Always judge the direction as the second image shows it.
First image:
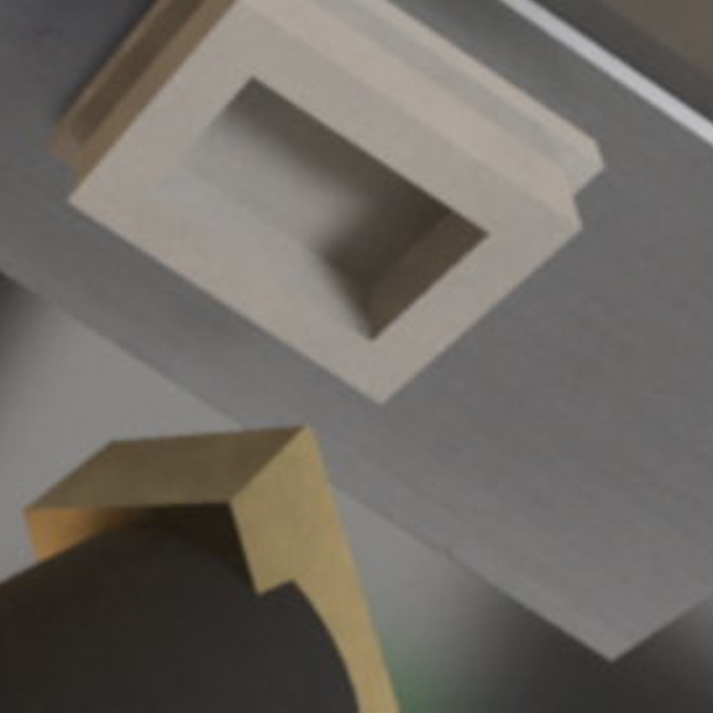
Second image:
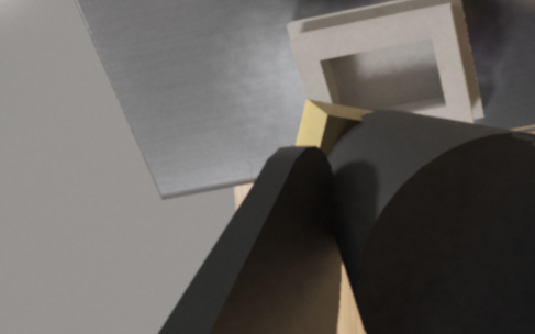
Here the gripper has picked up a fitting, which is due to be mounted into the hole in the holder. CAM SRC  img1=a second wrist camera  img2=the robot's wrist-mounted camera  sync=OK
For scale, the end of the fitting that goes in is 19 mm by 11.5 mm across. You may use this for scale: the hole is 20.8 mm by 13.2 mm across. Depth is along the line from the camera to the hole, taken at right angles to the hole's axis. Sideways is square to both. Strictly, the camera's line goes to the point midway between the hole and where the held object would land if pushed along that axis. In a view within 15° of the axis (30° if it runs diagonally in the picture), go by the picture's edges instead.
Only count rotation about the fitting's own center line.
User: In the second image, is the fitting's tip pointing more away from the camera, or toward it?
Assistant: Away
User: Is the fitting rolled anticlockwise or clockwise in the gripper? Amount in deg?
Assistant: 18° clockwise
